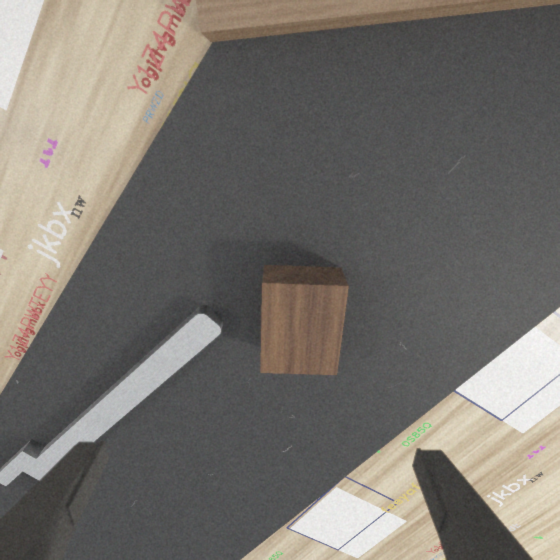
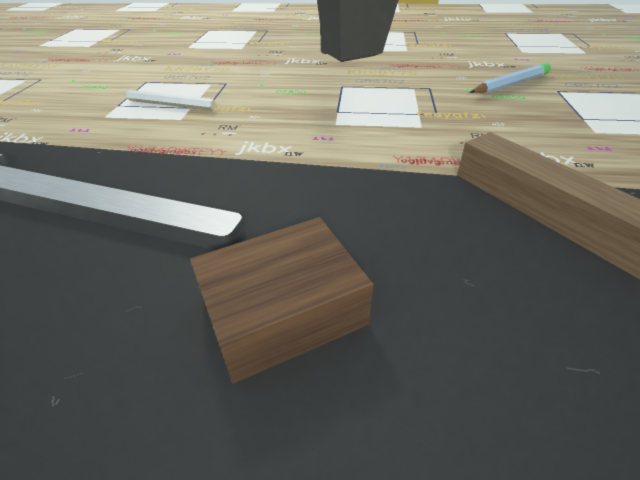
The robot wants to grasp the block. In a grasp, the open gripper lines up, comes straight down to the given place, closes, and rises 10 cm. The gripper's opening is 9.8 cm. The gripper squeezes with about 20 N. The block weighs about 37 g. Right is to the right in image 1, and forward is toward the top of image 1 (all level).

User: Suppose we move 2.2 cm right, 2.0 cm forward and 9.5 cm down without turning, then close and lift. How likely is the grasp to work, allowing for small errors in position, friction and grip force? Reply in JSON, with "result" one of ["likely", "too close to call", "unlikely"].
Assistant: {"result": "too close to call"}

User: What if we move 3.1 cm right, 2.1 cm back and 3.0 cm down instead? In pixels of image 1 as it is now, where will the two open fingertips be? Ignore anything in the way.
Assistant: (222, 424) and (454, 430)

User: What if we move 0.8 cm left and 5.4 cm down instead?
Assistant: (142, 348) and (357, 354)

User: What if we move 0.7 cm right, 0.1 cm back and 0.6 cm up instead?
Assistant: (122, 469) and (442, 476)

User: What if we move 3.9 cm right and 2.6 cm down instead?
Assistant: (237, 392) and (491, 398)

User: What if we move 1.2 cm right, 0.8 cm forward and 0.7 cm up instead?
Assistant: (133, 448) and (467, 456)

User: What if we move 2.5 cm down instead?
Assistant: (135, 393) and (391, 400)
